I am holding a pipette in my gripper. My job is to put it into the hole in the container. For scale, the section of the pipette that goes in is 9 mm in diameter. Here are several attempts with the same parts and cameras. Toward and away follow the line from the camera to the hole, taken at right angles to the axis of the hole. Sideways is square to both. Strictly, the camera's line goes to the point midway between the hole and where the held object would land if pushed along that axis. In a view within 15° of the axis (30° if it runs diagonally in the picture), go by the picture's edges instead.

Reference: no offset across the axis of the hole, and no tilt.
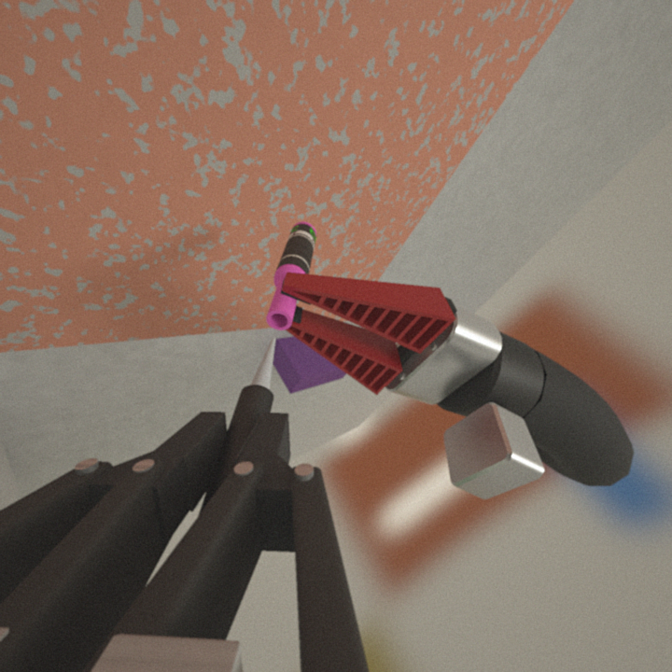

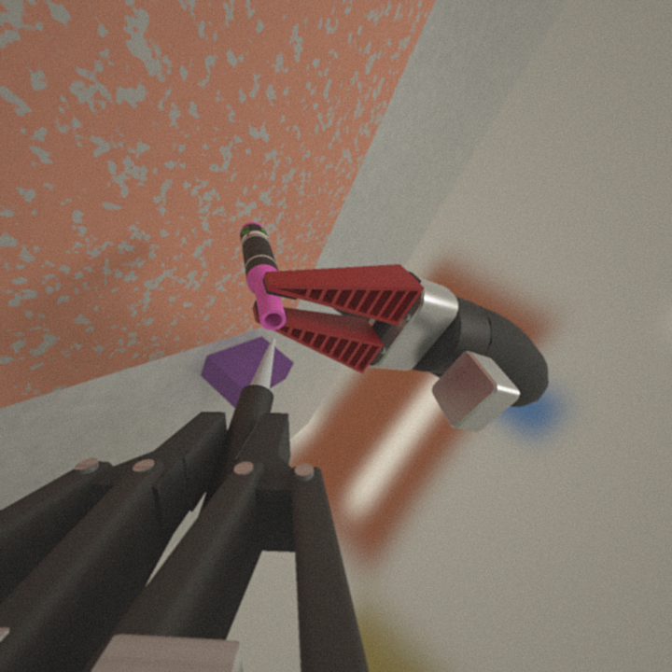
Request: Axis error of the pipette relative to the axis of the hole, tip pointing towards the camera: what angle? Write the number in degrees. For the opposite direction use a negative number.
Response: -1.2
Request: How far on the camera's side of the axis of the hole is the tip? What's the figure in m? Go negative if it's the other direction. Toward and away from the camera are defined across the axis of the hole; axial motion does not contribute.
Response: -0.0003
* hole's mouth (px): x=273, y=320

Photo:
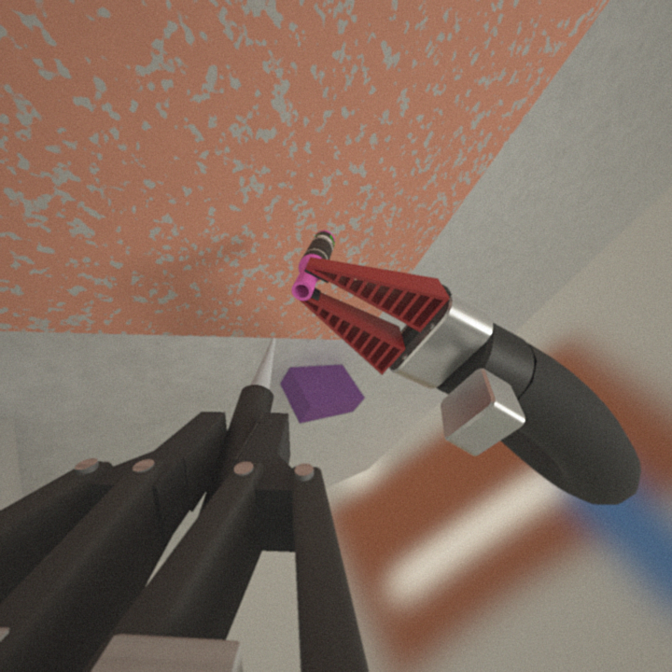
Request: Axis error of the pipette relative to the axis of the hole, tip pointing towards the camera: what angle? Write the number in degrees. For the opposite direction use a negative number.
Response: 5.2
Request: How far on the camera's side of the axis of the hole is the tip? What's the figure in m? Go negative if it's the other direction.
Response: -0.0016
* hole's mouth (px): x=301, y=291

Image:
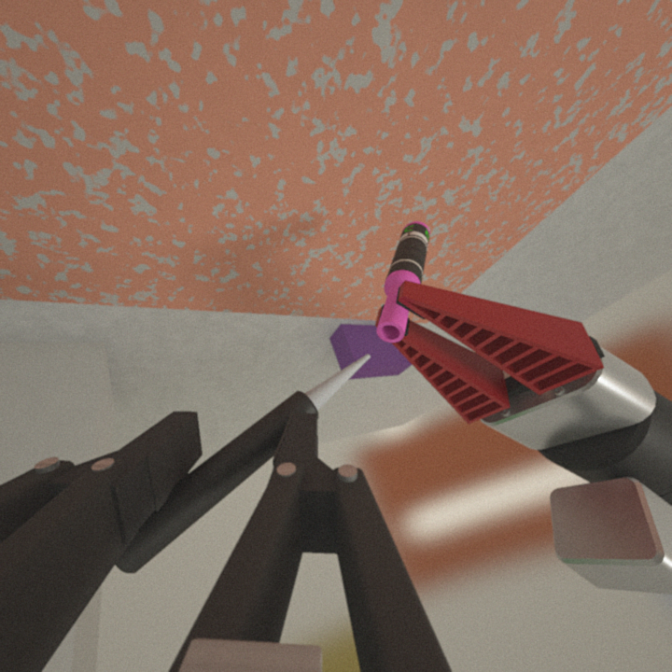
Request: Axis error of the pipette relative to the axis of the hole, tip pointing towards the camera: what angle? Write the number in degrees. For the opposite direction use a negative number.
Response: 8.3
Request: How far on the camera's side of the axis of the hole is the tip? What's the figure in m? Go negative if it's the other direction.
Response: 0.0051
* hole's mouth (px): x=390, y=332

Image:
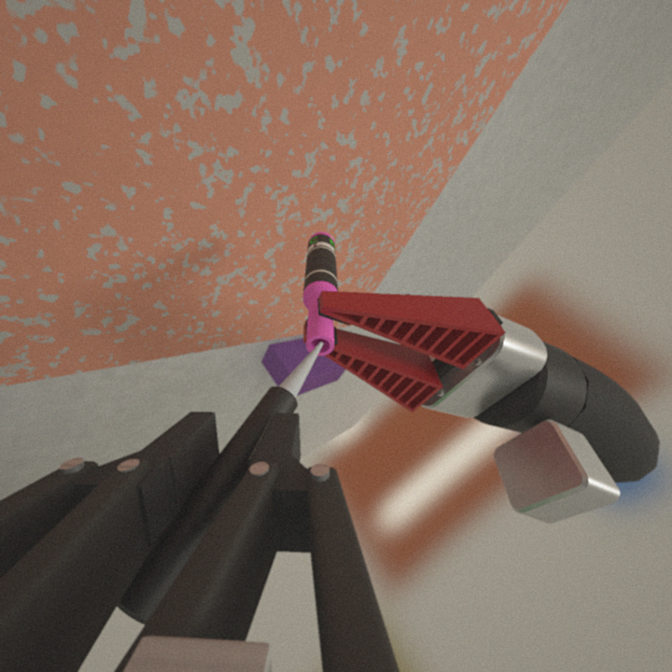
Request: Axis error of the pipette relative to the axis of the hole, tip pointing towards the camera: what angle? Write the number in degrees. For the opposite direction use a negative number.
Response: 3.1
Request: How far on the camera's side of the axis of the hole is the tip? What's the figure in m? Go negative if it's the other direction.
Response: 0.0023
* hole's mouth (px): x=320, y=345

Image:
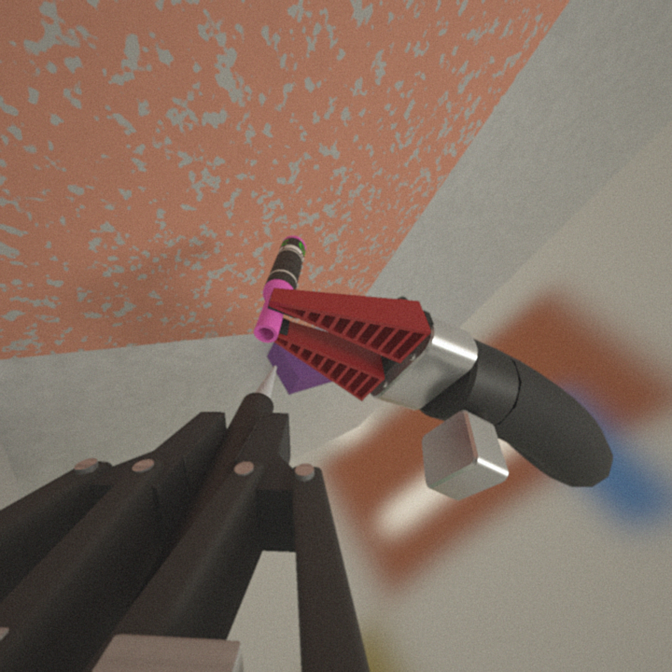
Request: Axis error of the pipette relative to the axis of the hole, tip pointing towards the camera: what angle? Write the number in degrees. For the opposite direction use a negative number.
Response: -18.9
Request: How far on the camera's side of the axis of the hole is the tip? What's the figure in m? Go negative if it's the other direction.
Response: -0.0014
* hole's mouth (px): x=265, y=334

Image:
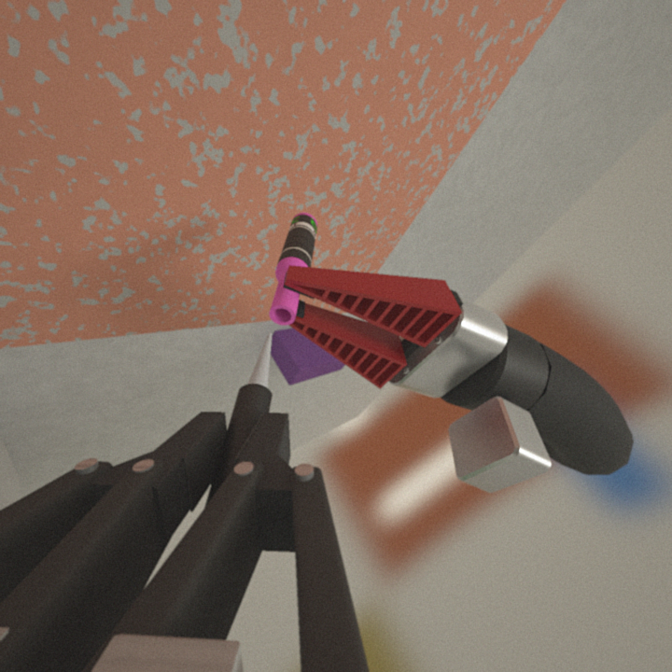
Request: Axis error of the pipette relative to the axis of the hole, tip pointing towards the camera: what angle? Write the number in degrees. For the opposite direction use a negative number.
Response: 1.5
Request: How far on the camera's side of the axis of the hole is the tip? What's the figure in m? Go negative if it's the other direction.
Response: -0.0017
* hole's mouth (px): x=282, y=315

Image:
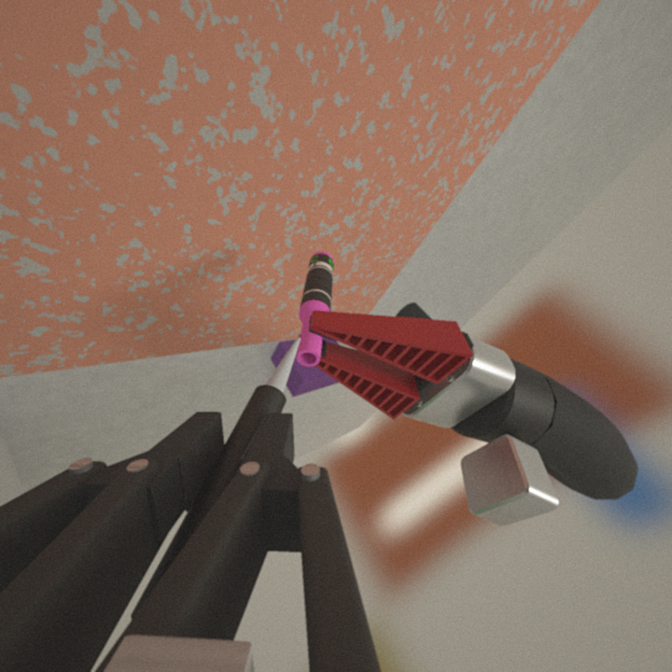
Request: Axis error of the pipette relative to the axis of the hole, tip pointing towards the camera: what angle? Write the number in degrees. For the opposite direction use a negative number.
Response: 4.1
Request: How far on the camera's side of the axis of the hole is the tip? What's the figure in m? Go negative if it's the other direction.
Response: 0.0240
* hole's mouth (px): x=308, y=358
